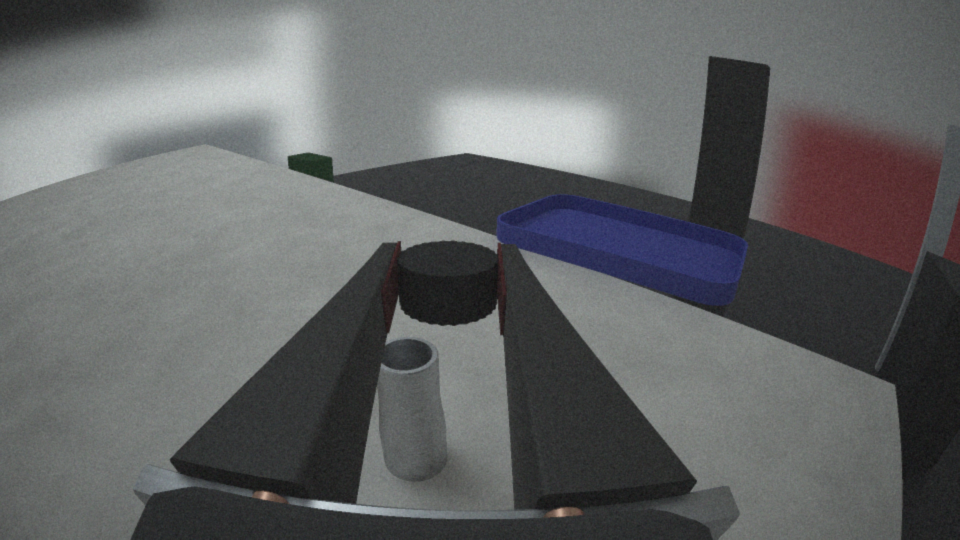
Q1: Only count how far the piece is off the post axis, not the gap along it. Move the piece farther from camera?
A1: Yes
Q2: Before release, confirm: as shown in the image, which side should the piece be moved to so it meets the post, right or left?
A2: Left
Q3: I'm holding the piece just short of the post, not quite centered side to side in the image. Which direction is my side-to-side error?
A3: Rightward.
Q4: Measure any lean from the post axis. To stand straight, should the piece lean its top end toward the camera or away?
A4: toward
